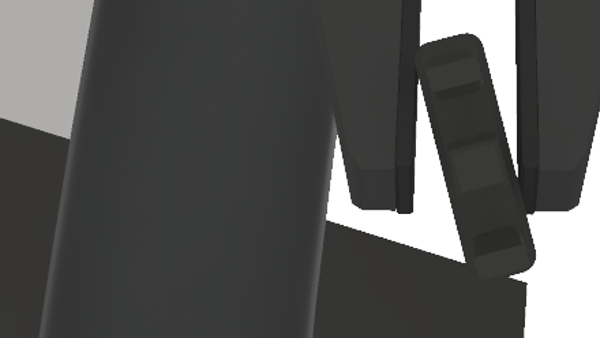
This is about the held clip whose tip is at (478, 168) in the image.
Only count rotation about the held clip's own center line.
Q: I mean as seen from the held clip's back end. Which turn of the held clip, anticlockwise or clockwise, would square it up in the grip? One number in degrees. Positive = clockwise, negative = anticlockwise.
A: -15
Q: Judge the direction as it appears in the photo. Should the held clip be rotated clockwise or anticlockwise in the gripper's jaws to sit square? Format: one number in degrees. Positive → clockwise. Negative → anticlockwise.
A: +15
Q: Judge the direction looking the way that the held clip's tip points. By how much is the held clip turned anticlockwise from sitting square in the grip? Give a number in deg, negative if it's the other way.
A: -15
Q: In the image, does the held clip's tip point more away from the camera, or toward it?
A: toward
